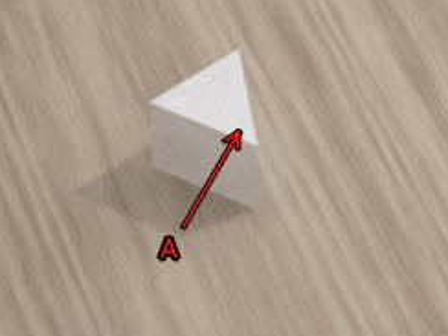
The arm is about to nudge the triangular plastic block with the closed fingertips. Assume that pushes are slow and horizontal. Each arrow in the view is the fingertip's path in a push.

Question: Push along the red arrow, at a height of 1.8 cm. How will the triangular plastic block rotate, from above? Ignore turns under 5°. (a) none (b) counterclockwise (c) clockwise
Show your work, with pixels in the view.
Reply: The push goes from [183, 226] to [238, 131].
In the view, it goes mostly up.
The center of mass is at [215, 131].
The push's line passes right of the center of mass.
Pushing up, right of the center of mass, turns it counterclockwise.
Answer: b
